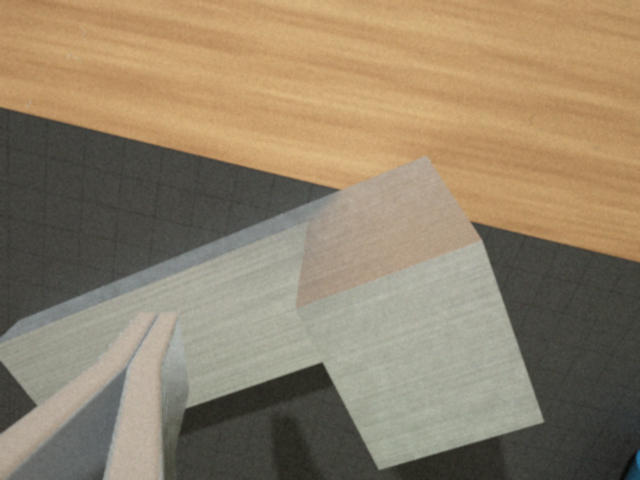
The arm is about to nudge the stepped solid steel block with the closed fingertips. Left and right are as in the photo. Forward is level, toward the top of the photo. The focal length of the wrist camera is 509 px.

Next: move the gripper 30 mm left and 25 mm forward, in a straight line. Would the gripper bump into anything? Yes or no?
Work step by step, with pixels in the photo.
Path of the gripper's tip: [163, 354] to [9, 255]
Height above the table: 61 mm to 61 mm
Nothing is in the way.
Answer: No

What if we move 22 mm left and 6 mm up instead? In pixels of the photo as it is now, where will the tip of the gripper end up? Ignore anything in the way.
[56, 368]

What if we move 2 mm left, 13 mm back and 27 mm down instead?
[193, 333]

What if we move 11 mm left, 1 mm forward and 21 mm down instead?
[147, 303]

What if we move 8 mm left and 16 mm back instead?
[137, 408]

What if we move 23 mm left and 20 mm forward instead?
[44, 275]
